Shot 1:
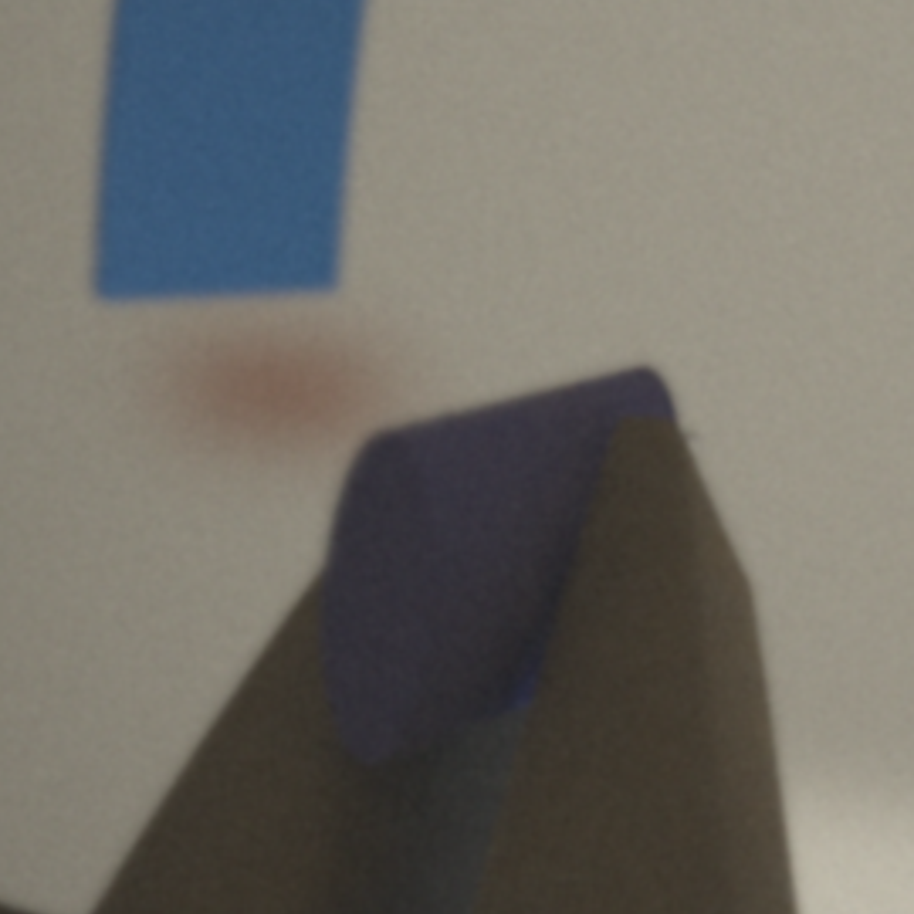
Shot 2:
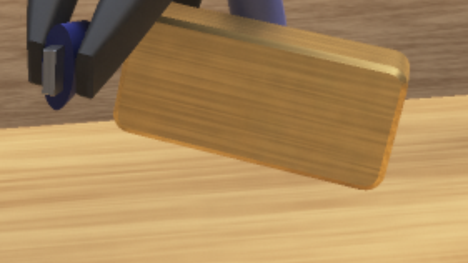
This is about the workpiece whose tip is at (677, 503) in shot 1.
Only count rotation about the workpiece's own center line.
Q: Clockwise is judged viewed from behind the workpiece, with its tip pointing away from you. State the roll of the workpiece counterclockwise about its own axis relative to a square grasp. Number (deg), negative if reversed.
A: -11
